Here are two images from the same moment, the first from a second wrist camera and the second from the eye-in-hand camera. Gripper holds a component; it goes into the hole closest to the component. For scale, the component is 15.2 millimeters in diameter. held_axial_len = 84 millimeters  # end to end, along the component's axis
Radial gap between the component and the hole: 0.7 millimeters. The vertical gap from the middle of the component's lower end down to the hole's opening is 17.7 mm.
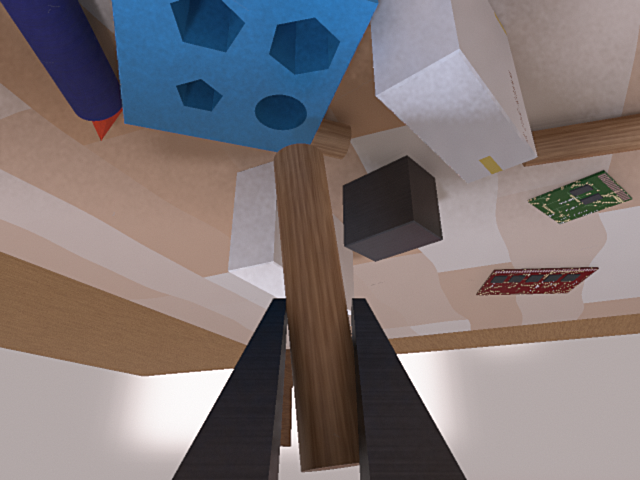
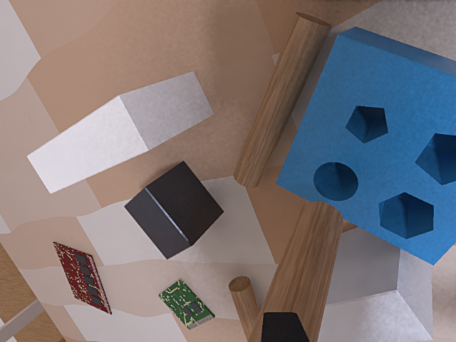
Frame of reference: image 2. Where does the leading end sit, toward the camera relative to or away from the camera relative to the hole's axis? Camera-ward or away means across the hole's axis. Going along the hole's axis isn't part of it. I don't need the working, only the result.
away

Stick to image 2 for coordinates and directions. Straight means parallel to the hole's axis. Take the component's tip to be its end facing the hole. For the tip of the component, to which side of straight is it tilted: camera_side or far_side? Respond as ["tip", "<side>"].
["tip", "camera_side"]

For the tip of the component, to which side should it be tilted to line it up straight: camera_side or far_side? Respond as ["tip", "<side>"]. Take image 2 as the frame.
["tip", "far_side"]
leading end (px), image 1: (298, 160)
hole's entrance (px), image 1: (280, 113)
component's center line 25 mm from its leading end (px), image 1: (307, 231)
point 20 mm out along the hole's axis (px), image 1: (278, 165)
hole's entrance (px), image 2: (335, 181)
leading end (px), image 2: (320, 219)
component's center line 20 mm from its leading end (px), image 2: (307, 261)
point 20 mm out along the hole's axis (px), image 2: (322, 208)
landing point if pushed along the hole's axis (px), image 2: (331, 194)
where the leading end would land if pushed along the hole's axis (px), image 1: (299, 114)
